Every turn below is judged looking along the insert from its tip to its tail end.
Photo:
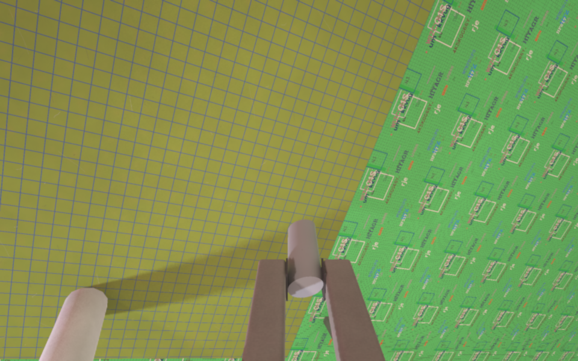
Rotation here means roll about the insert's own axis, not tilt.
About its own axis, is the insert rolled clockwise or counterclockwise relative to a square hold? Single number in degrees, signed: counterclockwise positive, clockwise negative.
-20
